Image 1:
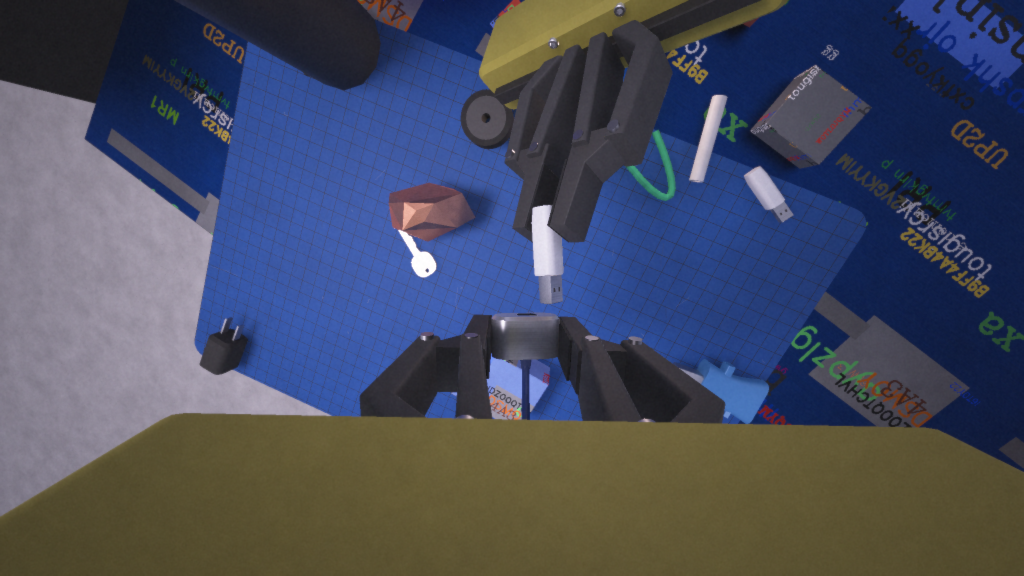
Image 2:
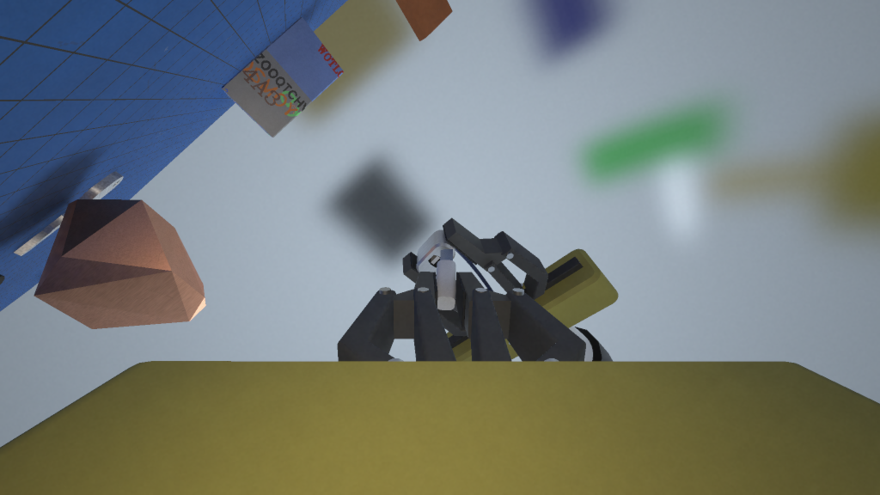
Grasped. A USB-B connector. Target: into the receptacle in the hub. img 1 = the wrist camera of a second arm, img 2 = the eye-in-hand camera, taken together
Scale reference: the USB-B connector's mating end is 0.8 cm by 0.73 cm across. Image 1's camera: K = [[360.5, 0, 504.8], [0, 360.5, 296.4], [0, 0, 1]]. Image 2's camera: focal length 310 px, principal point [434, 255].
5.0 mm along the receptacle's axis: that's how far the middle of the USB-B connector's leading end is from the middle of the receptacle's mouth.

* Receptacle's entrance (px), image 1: [526, 314]
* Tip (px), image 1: [550, 302]
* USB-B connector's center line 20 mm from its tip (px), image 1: [548, 256]
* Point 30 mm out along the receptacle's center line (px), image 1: [527, 243]
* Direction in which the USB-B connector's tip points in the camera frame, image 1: [0.06, 0.99, 0.09]
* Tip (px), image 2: [446, 254]
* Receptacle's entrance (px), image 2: [435, 260]
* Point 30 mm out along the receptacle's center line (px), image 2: [435, 292]
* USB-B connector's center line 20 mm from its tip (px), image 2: [446, 276]
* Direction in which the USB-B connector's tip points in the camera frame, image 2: [0.04, -0.61, 0.79]
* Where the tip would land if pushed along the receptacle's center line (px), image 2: [446, 249]
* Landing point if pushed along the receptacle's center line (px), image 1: [550, 314]
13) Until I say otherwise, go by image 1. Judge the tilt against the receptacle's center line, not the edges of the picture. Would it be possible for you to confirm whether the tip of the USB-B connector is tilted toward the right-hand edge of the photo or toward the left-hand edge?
It is tilted toward the right-hand edge.
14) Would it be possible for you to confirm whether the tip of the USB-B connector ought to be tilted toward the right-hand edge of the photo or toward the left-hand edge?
It ought to be tilted toward the left-hand edge.
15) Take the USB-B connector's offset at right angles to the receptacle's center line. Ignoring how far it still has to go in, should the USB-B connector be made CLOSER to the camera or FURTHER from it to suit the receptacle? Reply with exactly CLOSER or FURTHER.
CLOSER
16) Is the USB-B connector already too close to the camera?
No
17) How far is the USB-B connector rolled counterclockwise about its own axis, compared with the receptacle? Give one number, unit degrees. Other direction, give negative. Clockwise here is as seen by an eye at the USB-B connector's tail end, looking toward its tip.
38
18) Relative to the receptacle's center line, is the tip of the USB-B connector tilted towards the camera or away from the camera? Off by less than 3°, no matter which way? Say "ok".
ok
